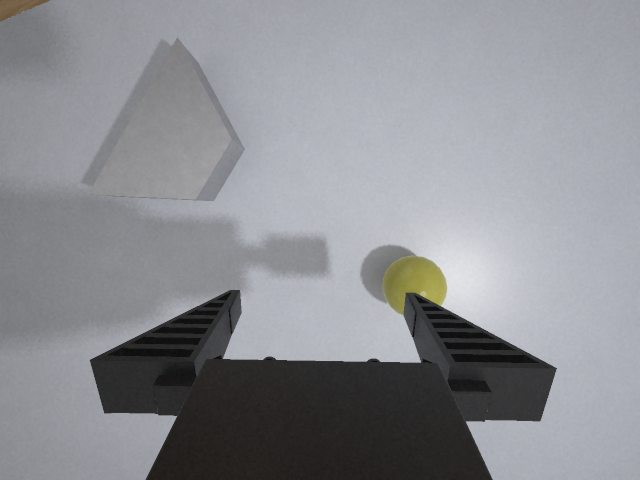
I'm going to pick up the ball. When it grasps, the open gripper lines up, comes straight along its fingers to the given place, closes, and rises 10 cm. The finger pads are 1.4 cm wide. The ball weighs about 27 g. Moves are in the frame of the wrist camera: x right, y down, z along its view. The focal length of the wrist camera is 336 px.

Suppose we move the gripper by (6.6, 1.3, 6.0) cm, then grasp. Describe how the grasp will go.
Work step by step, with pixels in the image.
Open fingertips: (353, 304) and (475, 306)
Their height above the table: 2.2 cm
Way in: clear.
The fingers overlap it by 1.7 cm from their tips.
Width at the pads: 4.0 cm
Once gripped, the pads press on it about 20° from head-on.
Weight: about 27 g
Center of mass: (414, 286)
The pads can hold that.
Answer: It's held firmly, and lifts cleanly.

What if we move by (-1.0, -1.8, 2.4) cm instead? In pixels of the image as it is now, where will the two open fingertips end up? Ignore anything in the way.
(233, 264) and (377, 266)

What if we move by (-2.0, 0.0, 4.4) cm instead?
(226, 289) and (357, 291)

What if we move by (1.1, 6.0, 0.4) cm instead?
(263, 409) and (422, 412)

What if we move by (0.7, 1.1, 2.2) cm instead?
(261, 312) and (406, 314)
